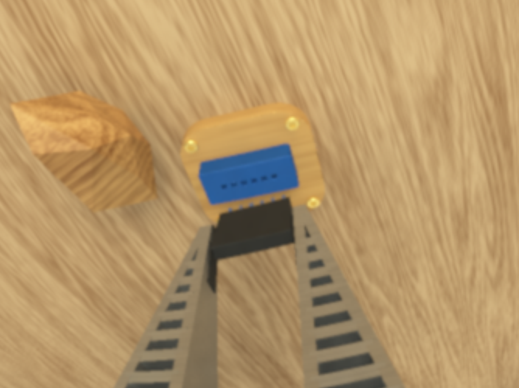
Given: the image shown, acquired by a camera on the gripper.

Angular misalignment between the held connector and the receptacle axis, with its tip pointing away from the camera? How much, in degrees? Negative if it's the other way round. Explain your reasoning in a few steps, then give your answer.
If it were straight, the held connector would be seen about 42° from end-on
It's seen about 24° from end-on
Its rear end leans 42 - 24 = 18° toward the camera, so its tip points away from the camera
So: 18
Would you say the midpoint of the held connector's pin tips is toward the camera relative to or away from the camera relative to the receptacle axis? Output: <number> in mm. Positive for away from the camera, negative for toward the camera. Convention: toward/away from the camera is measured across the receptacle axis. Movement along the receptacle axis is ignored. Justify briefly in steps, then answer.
Tip at [257, 203], receptacle at [249, 182]
Gap along the axis ≈ 11.4 mm
Pushed straight in, it lands at [256, 180]
Its miss has a component of 1.4 px toward the camera
Scale that way ≈ 2.26 px/mm
Offset = 1.4 / 2.26 = 0.6 mm
So: -0.6
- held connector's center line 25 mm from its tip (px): [253, 240]
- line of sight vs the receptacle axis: 40°
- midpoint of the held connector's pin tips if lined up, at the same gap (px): [249, 204]
